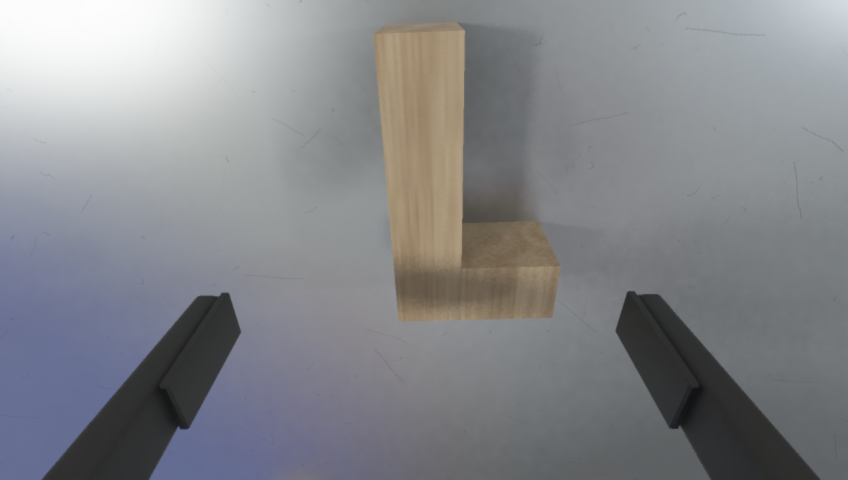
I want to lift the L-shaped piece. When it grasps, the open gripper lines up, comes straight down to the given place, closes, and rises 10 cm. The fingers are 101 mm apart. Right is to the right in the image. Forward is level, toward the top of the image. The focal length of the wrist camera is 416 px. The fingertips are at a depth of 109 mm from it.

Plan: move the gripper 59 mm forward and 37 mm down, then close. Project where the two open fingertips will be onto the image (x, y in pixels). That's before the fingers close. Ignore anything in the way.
(238, 49) and (616, 46)

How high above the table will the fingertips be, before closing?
15 mm

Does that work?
Yes
